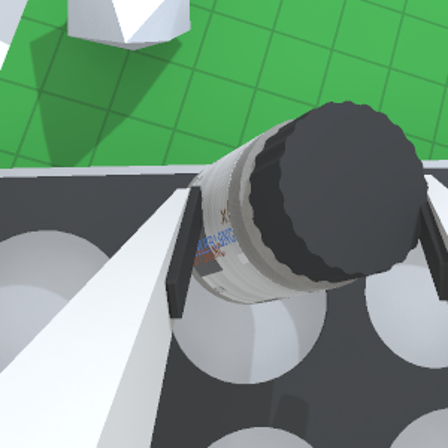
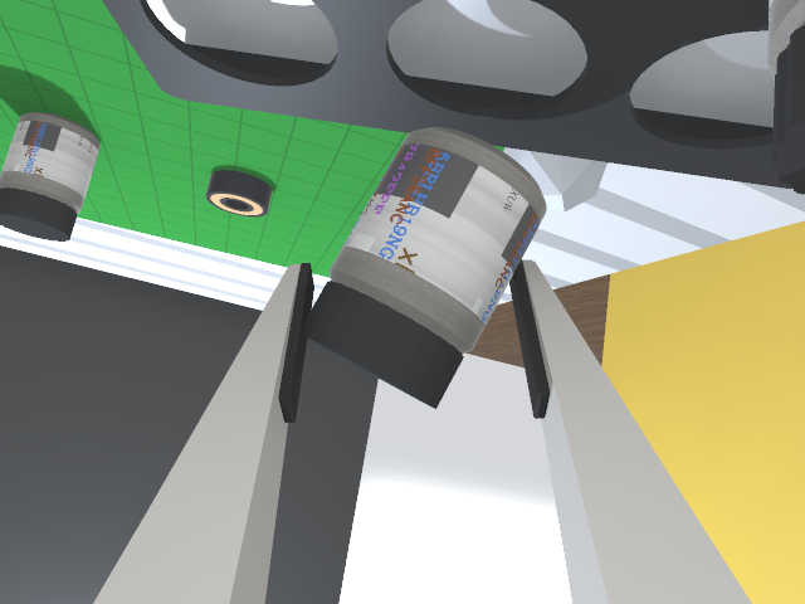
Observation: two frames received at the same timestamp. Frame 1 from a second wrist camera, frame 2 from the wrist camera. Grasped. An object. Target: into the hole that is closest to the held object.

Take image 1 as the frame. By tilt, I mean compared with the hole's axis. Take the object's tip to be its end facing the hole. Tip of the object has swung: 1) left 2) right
1

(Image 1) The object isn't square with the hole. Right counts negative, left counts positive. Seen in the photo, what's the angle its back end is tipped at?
-19°

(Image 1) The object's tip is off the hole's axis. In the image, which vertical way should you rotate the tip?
Up

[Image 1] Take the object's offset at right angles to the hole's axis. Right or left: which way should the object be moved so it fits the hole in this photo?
right

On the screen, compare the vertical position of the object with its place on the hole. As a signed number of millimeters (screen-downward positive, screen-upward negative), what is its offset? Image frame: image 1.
-16.2 mm

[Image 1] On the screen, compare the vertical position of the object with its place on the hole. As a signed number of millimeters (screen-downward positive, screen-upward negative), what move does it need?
+16.2 mm

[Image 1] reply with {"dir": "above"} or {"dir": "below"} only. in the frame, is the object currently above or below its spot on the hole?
{"dir": "above"}
